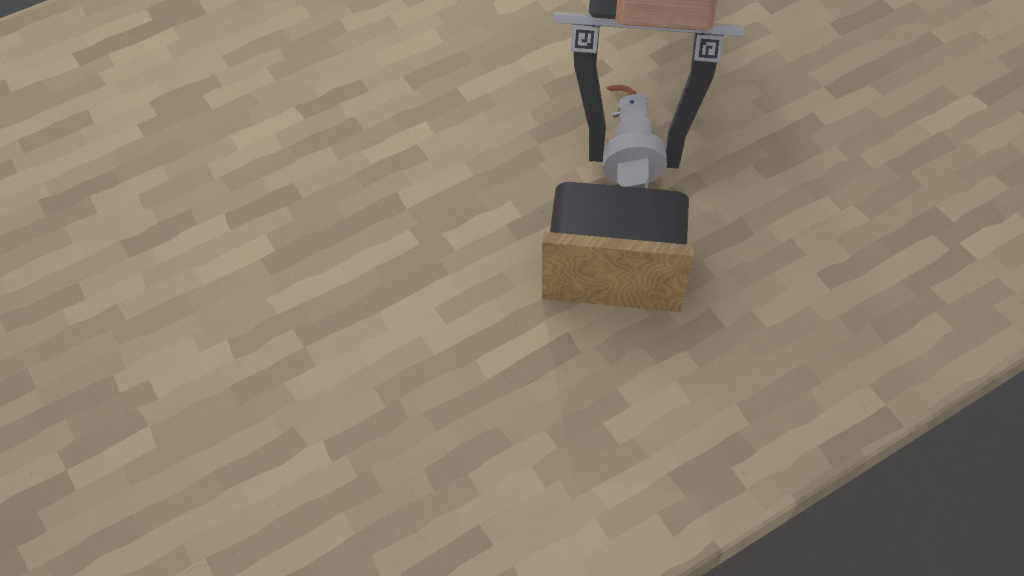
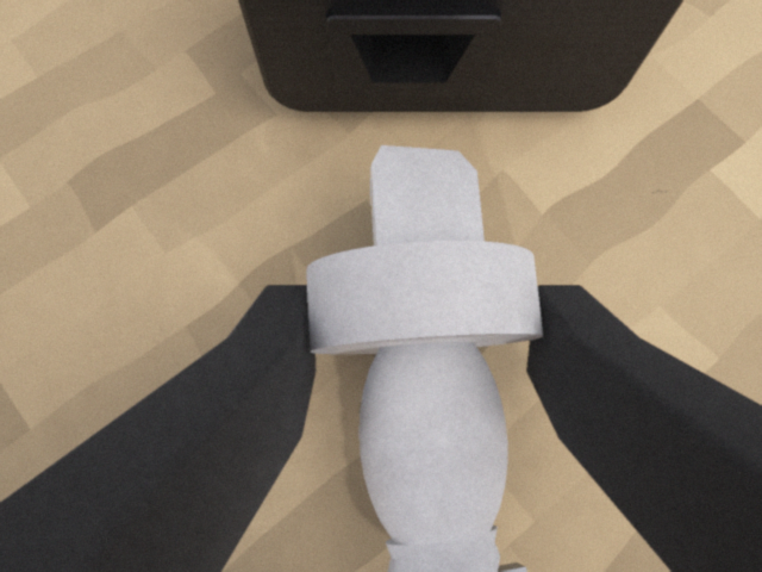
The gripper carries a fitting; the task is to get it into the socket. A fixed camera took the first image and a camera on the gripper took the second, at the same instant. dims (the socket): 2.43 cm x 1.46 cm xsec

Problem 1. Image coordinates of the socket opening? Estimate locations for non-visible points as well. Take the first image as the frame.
(632, 217)
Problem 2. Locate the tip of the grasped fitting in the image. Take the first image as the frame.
(635, 190)
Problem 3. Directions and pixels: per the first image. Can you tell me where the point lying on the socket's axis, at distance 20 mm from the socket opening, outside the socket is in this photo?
(634, 192)
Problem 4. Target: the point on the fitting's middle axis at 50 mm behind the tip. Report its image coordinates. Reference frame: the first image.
(634, 138)
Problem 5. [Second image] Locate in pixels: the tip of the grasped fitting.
(412, 157)
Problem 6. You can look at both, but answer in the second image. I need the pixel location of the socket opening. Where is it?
(410, 60)
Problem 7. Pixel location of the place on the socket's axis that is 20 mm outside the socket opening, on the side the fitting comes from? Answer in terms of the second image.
(412, 145)
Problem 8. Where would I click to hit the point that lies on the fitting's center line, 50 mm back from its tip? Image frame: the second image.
(433, 418)
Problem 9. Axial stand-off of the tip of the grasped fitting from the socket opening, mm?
22.5 mm
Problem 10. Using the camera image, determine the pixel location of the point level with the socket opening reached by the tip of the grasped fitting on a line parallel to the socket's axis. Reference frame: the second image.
(410, 61)
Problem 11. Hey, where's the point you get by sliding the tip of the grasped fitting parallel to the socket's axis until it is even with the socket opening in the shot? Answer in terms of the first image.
(633, 217)
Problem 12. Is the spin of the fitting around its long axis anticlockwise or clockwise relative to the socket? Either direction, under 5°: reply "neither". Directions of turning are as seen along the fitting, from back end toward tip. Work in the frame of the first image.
Clockwise
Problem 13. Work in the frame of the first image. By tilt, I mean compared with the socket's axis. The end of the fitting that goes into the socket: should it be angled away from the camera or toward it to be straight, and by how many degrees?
Away from the camera, 7°
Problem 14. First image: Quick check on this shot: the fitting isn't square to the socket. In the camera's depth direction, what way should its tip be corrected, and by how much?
Away from the camera, 7°
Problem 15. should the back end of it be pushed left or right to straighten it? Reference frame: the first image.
right
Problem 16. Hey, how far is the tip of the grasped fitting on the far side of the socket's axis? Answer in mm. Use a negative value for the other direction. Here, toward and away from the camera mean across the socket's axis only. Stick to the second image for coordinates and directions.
0.3
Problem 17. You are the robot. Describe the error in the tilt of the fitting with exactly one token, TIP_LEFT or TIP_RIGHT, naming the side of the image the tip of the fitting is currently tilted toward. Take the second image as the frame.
TIP_LEFT
